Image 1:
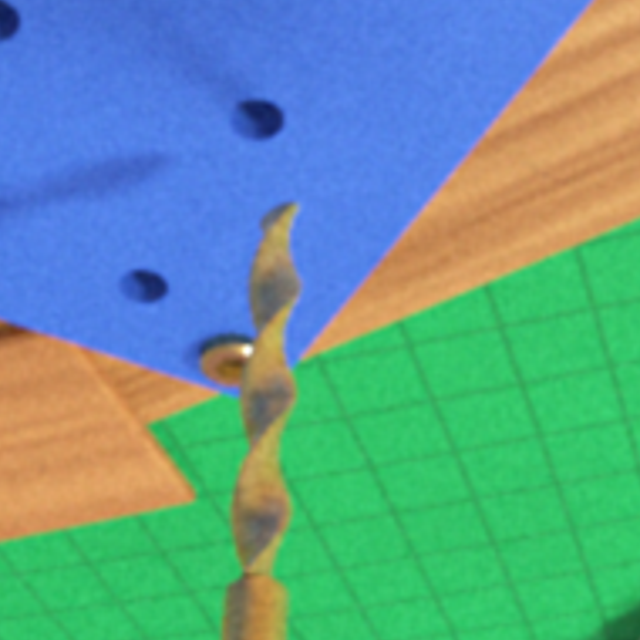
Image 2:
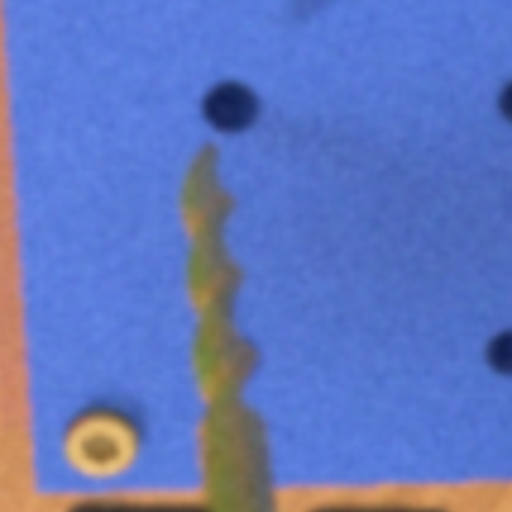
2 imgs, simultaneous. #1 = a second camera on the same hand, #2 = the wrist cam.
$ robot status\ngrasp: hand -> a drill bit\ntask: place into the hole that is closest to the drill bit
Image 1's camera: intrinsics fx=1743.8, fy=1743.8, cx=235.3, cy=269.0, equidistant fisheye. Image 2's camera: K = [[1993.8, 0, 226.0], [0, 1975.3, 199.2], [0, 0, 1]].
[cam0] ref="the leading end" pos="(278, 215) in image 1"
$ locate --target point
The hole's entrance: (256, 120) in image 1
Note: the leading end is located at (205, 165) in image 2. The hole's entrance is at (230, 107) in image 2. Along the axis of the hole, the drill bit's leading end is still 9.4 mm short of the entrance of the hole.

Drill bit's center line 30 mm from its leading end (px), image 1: (258, 556)
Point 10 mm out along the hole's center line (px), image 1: (252, 213)
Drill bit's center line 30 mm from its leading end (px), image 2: (229, 403)
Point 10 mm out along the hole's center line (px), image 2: (235, 167)
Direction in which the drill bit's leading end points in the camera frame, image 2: [-0.05, -0.46, 0.88]
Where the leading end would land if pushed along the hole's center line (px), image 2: (202, 109)
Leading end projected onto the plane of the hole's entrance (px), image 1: (281, 128)
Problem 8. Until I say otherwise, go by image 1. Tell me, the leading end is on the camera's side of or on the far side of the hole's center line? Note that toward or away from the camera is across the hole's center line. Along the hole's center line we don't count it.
Far side
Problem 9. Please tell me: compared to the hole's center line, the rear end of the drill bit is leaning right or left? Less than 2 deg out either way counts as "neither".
neither
